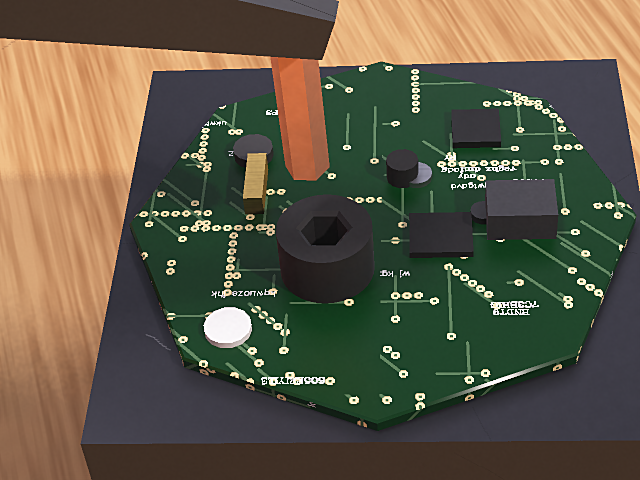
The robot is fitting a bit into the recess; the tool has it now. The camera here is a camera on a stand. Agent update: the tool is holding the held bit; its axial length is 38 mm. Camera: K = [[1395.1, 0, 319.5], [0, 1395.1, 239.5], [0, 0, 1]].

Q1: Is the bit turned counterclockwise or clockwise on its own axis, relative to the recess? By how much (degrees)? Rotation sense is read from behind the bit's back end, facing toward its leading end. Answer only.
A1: Clockwise, 5 degrees
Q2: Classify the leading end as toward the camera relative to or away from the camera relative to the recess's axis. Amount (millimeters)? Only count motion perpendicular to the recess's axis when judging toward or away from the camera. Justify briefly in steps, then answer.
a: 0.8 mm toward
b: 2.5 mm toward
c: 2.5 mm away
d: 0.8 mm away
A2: Leading end at (307, 168), recess at (324, 227)
Gap along the axis ≈ 10.1 mm
Pushed straight in, it lands at (312, 217)
Its miss has a component of 11.5 px away from the camera
Scale that way ≈ 4.67 px/mm
Offset = 11.5 / 4.67 = 2.5 mm
=> c
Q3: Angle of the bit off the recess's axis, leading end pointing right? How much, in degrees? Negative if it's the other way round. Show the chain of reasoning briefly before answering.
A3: Leading end at (307, 168)
20 mm back along its center line: (294, 63)
If it were straight, that would be at (297, 59)
The difference has a component of 2.9 px left
At about 7.39 px/mm, that's 2.9 / 7.39 = 0.4 mm
Its back end leans asin(0.4 / 20) = 1° that way, so its leading end points right
=> 1
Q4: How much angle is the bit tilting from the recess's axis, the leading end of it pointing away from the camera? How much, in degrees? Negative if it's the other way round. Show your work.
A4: Leading end at (307, 168)
20 mm back along its center line: (294, 63)
If it were straight, that would be at (297, 59)
The difference has a component of 3.2 px toward the camera
At about 4.58 px/mm, that's 3.2 / 4.58 = 0.7 mm
Its back end leans asin(0.7 / 20) = 2° that way, so its leading end points away from the camera
=> 2
